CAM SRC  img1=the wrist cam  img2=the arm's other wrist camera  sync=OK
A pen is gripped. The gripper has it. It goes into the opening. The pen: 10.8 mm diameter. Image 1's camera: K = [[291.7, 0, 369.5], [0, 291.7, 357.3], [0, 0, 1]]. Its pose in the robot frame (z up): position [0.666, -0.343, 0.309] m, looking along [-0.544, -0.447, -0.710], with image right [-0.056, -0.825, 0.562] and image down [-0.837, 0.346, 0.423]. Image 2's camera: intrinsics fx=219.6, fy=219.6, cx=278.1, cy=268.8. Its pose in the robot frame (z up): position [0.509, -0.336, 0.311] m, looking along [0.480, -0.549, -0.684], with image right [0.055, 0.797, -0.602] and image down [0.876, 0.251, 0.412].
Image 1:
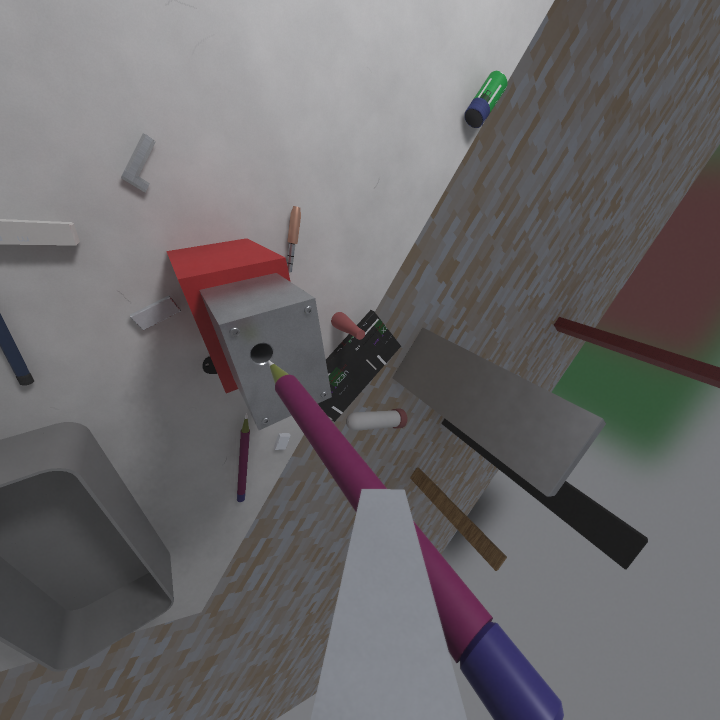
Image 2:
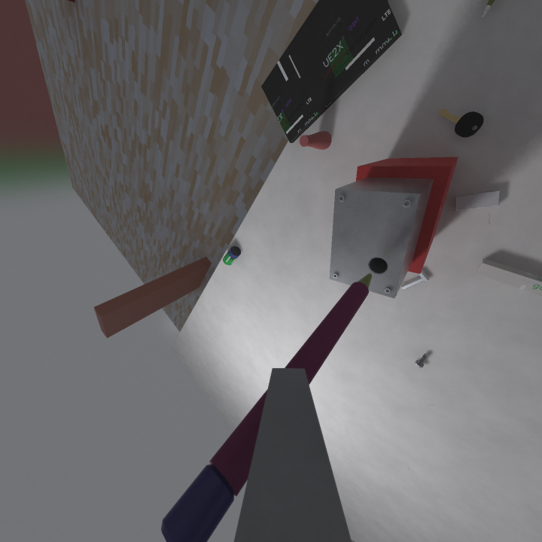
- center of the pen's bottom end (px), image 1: (269, 361)
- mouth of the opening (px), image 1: (262, 353)
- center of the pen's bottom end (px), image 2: (372, 271)
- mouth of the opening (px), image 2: (377, 265)
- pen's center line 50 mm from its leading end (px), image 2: (342, 312)
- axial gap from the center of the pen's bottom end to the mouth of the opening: 1.01 cm
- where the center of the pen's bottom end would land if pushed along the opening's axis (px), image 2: (377, 265)
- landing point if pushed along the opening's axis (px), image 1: (263, 353)
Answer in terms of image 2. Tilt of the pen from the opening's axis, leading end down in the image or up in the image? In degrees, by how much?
0°
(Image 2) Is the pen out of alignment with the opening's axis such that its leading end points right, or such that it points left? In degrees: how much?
0°
